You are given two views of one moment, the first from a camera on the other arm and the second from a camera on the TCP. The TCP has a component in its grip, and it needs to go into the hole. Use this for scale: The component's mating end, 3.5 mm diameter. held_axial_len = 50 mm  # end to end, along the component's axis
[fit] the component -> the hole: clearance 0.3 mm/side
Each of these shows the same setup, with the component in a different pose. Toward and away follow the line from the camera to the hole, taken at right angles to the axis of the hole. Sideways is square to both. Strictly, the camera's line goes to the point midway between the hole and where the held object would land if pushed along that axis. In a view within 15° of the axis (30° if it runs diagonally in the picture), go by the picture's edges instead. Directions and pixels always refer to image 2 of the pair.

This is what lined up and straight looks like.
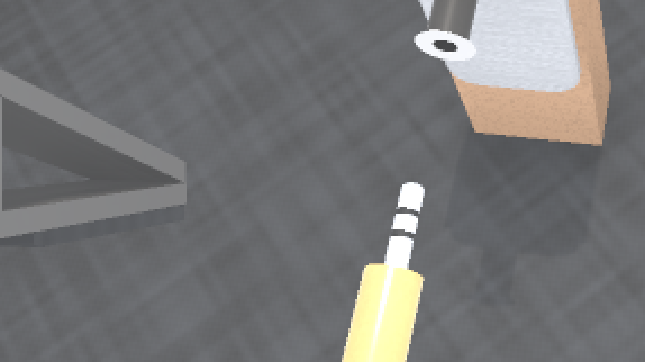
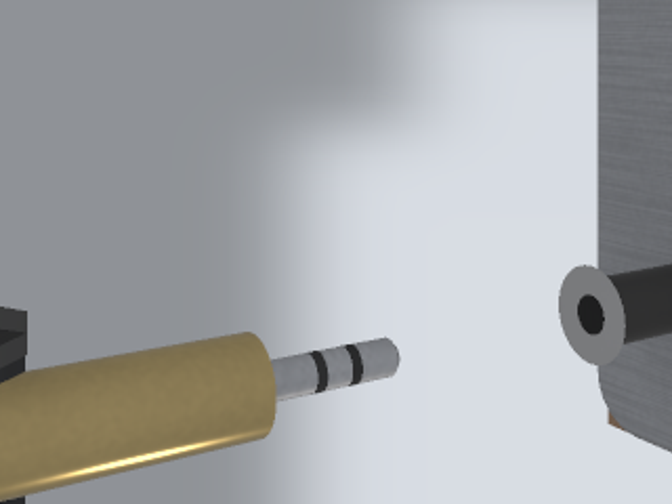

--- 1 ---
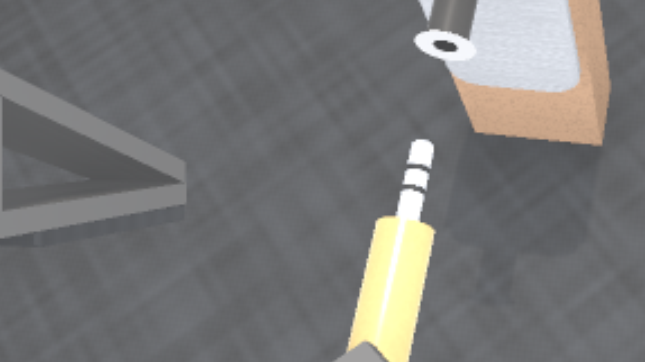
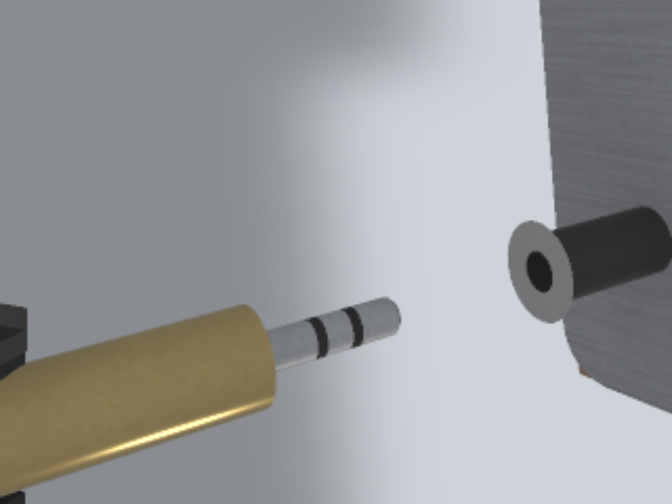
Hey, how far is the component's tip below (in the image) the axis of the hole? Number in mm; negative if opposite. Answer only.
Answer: 0.0

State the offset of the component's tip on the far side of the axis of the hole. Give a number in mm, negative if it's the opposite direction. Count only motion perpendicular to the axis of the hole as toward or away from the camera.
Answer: 0.0

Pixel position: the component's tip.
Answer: [393, 314]

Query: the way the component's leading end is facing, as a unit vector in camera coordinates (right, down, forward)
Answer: [0.83, -0.10, 0.55]

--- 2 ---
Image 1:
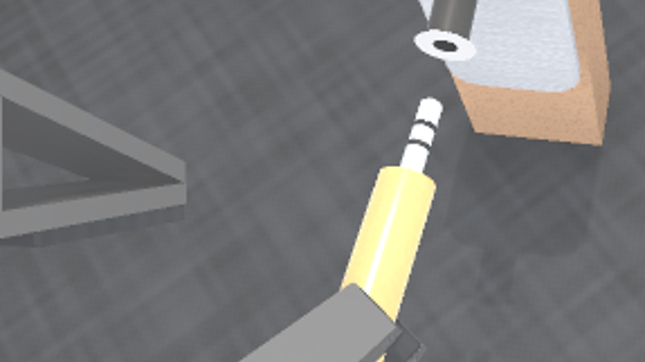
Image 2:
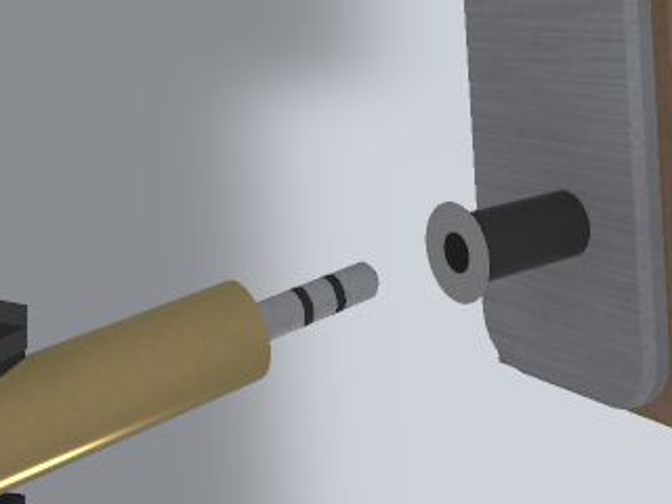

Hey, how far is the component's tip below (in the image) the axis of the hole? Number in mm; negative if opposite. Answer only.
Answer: 0.2

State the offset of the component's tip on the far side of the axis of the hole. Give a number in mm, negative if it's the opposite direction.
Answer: 0.1

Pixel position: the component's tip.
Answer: [370, 278]

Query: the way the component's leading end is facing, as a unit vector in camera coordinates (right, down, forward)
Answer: [0.75, -0.17, 0.64]
